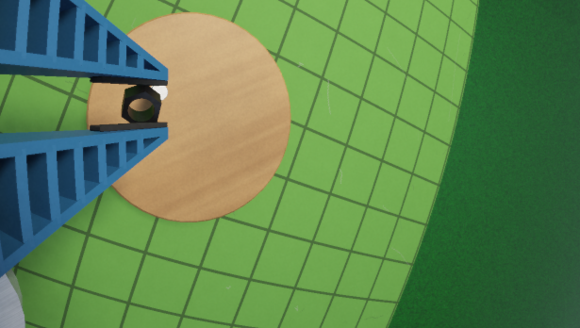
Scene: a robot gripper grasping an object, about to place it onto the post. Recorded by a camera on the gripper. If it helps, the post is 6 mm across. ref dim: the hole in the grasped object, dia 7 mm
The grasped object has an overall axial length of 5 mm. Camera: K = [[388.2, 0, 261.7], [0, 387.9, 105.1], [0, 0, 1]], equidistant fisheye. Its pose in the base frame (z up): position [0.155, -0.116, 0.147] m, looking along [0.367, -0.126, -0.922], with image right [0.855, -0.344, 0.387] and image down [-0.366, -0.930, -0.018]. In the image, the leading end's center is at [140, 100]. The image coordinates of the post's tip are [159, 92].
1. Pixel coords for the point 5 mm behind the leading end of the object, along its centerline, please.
[141, 110]
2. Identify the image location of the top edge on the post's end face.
[159, 83]
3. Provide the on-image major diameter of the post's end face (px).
17 px
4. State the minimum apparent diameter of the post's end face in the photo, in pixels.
17 px
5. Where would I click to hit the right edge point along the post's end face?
[168, 92]
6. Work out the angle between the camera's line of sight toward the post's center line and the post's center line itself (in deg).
8°
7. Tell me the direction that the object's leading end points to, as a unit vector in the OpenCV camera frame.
[-0.30, -0.52, 0.80]
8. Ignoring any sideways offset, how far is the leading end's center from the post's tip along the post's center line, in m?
Can't tell exactly when looking along the axis: roughly 0.0180 to 0.0320 m. A side view would help.
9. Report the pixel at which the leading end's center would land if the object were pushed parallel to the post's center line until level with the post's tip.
[134, 102]
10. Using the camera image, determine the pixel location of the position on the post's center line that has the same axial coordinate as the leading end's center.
[171, 87]
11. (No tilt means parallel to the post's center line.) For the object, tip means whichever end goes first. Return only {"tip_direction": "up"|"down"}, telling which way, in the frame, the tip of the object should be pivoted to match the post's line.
{"tip_direction": "down"}
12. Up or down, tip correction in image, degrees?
Down 33°
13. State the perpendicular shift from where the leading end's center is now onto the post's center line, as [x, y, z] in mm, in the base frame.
[9.2, 0.1, 0.0]
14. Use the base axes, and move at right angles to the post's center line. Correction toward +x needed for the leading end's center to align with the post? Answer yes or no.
yes
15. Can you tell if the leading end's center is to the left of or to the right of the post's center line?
left
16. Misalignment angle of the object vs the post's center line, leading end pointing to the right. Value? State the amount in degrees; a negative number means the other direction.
+2
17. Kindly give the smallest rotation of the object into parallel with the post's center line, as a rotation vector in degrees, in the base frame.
[-30, 14, 0]
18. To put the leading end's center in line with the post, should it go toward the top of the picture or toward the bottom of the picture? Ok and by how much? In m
up, 0.0036 m
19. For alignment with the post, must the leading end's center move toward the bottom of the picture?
no
